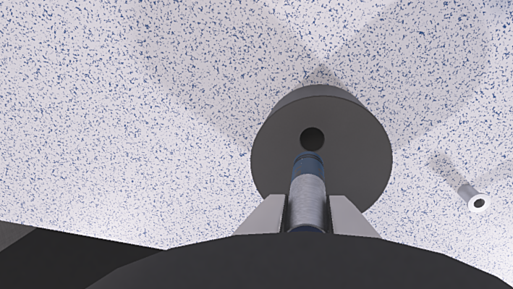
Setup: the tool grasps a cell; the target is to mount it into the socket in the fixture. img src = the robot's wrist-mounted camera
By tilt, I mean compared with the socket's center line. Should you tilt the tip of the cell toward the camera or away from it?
away
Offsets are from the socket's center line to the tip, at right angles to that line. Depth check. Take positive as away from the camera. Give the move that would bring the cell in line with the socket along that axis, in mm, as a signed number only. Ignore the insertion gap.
-1.6
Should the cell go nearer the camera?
Yes
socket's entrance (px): [312, 139]
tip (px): [308, 164]
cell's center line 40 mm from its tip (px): [306, 220]
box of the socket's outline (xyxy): [299, 127, 324, 151]
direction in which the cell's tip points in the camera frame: [0.03, -0.48, 0.87]
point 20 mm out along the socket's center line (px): [312, 151]
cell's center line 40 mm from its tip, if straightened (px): [307, 211]
